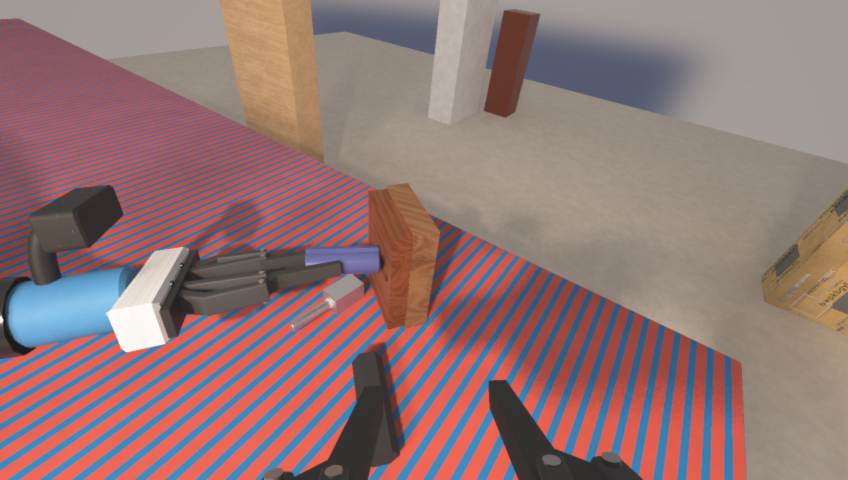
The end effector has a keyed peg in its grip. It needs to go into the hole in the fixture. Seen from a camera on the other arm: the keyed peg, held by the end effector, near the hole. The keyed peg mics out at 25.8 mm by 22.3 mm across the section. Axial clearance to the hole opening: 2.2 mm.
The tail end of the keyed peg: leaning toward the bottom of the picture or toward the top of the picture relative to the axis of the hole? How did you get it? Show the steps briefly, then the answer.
Tip at [378, 260]
50 mm back along its center line: [322, 263]
If it were straight, that would be at [323, 271]
The difference has a component of 8.2 px toward the top of the picture
At about 1.12 px/mm, that's 8.2 / 1.12 = 7.3 mm
Its tail end leans asin(7.3 / 50) = 8° that way, so its tip points toward the bottom of the picture
Answer: Up
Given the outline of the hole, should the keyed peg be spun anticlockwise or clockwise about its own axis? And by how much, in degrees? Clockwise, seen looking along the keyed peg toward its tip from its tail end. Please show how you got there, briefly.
Across its tip, its midline runs from [378, 272] to [378, 248]
Matched to the hole, that would run from [378, 270] to [379, 251]
So it's rolled about 18° anticlockwise
Answer: 18 degrees clockwise
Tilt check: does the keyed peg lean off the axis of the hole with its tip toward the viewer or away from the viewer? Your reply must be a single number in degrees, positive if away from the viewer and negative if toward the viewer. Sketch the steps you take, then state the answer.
If it were straight, the keyed peg would be seen about 78° from end-on
It's seen about 86° from end-on
Its tail end leans 86 - 78 = 8° away from the viewer, so its tip points toward the viewer
Answer: -8
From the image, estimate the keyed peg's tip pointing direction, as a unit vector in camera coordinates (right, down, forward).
[0.98, -0.03, 0.20]
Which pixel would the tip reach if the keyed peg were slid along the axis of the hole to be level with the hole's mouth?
[381, 260]
